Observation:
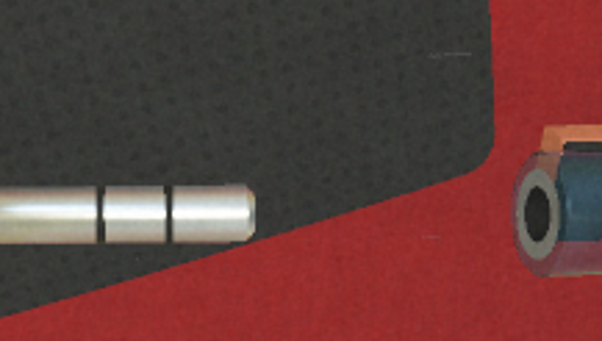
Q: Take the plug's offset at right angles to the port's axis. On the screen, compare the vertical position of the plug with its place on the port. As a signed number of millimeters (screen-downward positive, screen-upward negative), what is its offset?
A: -0.7 mm

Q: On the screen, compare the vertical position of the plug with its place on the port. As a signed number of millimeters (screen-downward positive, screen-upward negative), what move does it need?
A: +0.7 mm

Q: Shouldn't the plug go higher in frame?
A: No

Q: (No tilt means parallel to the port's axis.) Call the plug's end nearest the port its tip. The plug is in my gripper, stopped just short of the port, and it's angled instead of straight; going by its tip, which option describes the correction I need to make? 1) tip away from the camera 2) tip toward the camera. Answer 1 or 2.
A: 1
